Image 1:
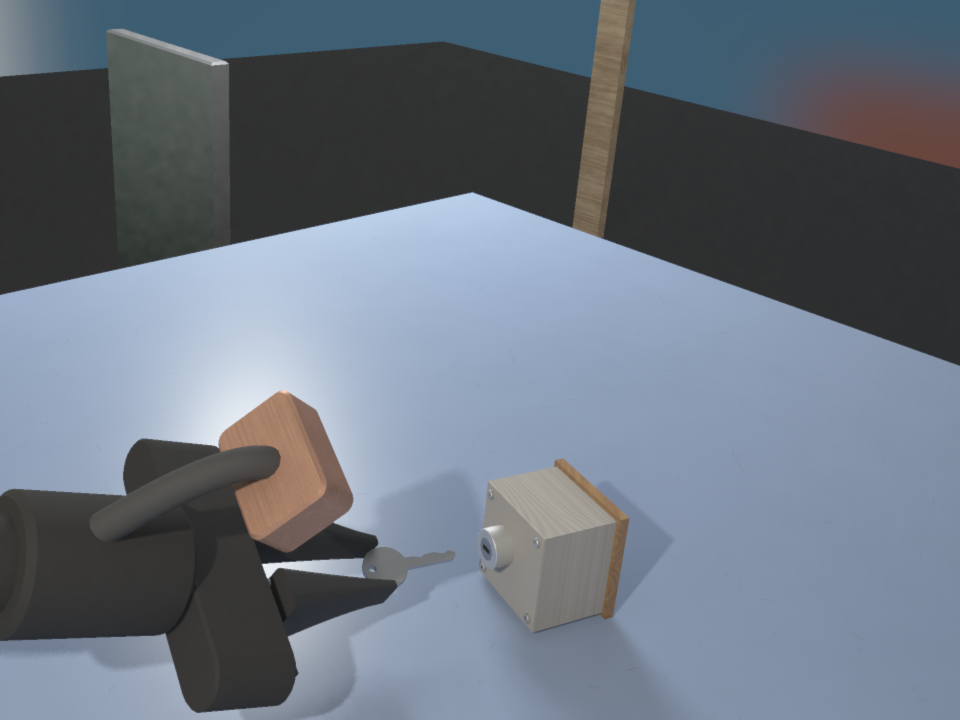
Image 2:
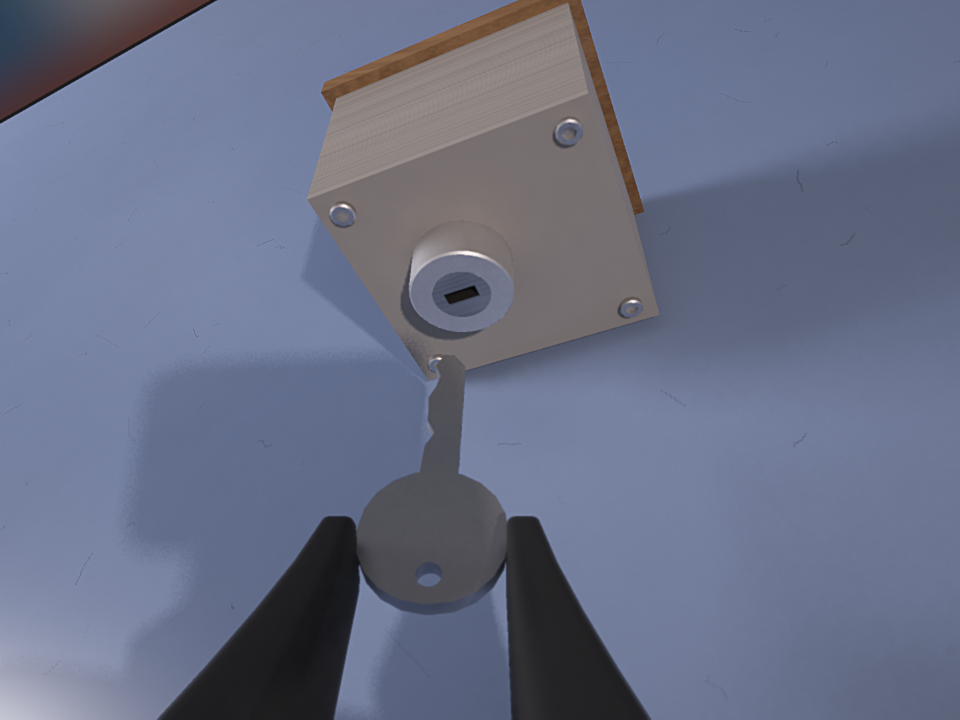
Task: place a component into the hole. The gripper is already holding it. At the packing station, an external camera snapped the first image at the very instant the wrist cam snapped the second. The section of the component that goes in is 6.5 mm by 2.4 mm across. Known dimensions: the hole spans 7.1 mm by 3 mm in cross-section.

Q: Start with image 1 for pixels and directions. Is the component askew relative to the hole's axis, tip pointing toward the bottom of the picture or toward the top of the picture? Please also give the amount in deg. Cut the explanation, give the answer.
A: down, 2 degrees

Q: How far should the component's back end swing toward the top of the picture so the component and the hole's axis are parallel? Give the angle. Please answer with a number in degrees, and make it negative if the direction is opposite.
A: -2

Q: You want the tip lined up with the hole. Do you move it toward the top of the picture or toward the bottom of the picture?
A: down

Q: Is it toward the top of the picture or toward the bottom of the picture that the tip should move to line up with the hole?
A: down

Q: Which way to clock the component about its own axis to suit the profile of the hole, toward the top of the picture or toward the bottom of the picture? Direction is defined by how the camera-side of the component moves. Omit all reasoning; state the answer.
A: up

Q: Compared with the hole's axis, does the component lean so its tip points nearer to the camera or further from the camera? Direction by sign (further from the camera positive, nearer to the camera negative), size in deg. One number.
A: -1

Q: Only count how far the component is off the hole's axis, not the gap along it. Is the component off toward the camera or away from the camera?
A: away from the camera

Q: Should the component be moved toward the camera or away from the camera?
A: toward the camera

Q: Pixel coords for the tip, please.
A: [454, 554]

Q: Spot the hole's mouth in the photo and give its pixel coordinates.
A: [486, 549]

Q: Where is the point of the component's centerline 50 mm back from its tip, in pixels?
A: [366, 571]

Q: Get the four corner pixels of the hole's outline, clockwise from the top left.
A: [483, 543], [489, 550], [489, 555], [482, 547]

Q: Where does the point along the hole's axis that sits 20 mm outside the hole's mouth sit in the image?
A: [453, 557]

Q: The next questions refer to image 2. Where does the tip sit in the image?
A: [449, 359]

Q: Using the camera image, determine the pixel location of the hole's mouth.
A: [461, 294]

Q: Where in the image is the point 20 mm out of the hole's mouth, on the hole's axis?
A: [459, 362]

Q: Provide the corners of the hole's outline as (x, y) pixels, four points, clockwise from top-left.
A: [443, 294], [474, 284], [480, 295], [449, 304]

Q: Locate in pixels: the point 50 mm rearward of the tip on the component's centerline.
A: [427, 598]

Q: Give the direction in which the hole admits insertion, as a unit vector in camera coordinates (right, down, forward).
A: [0.00, -0.71, 0.70]

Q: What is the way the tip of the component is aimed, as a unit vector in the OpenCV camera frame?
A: [0.04, -0.71, 0.71]

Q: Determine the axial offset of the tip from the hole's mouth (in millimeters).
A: 18.2 mm

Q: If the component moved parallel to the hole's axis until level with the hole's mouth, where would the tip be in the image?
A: [452, 298]

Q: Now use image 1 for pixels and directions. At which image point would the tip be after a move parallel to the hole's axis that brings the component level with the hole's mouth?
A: [484, 547]
